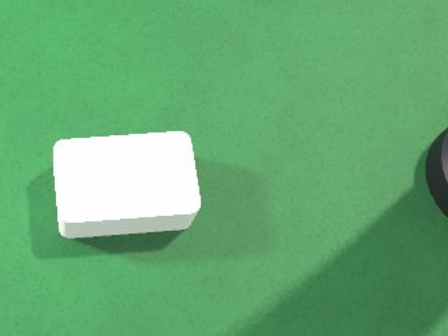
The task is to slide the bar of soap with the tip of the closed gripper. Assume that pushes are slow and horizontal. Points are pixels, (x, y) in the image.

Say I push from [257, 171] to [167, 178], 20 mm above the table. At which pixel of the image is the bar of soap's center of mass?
[124, 185]

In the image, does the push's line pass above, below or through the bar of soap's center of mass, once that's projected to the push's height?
Through it

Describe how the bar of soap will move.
It slides along with almost no turn.
